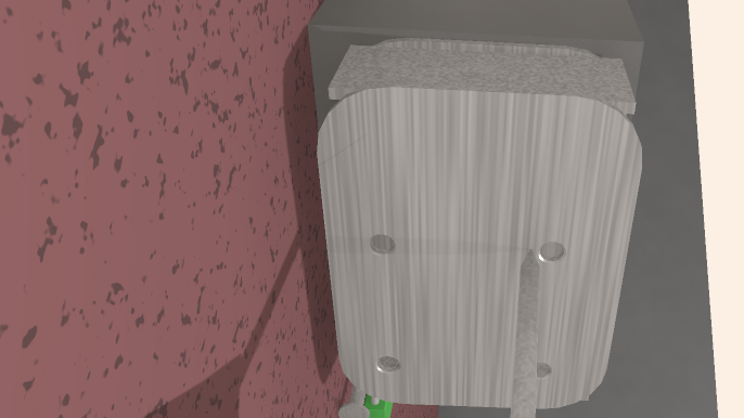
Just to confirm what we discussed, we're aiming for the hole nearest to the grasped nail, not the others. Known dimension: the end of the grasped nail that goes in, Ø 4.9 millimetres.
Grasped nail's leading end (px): [531, 249]
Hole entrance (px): [552, 252]
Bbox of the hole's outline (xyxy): [540, 243, 564, 262]
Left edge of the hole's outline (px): [540, 253]
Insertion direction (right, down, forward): [0.00, -0.52, 0.86]
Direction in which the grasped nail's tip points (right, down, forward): [0.05, -0.52, 0.86]
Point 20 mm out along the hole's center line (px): [555, 306]
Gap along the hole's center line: 0.2 mm
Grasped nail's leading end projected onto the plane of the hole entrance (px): [531, 249]
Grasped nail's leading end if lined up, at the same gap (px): [552, 253]

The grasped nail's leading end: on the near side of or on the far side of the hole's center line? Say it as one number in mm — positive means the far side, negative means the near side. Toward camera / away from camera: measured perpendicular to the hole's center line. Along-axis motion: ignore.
-1.5

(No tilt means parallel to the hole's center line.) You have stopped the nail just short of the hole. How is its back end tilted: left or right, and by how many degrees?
Left, 3°

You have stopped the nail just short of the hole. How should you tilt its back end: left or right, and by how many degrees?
Right, 3°
